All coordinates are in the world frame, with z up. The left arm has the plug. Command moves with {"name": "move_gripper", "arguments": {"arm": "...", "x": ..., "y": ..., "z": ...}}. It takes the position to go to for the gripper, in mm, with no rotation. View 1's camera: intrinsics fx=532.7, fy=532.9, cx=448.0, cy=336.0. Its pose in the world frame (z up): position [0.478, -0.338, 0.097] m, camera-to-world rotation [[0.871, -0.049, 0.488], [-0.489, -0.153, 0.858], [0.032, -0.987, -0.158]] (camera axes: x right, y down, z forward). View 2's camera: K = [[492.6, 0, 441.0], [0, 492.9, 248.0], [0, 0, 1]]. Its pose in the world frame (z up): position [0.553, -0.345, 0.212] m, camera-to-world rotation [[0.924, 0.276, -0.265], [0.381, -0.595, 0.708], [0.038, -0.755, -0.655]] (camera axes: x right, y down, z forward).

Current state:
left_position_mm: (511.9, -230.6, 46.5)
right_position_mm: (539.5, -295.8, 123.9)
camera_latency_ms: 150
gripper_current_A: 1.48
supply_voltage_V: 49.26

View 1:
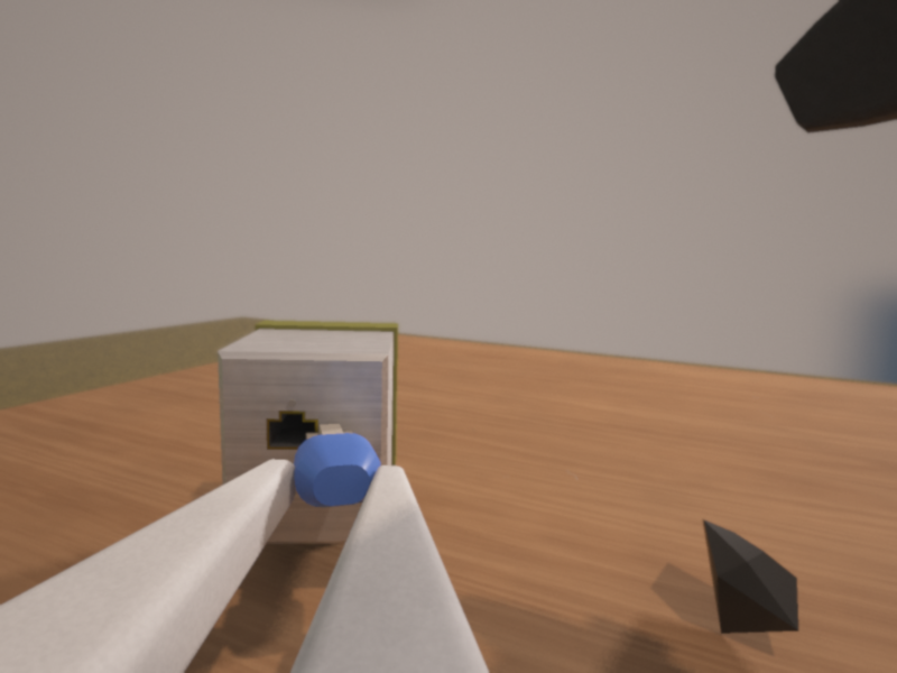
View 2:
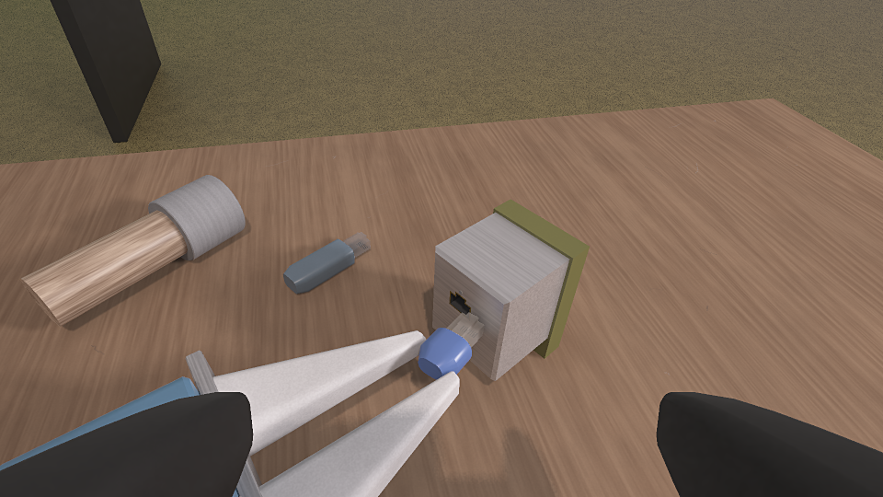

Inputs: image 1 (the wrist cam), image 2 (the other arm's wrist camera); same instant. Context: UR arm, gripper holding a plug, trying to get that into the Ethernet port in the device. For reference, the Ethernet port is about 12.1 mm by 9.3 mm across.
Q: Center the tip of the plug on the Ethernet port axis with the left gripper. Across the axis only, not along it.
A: {"name": "move_gripper", "arguments": {"arm": "left", "x": 503.0, "y": -226.4, "z": 48.7}}
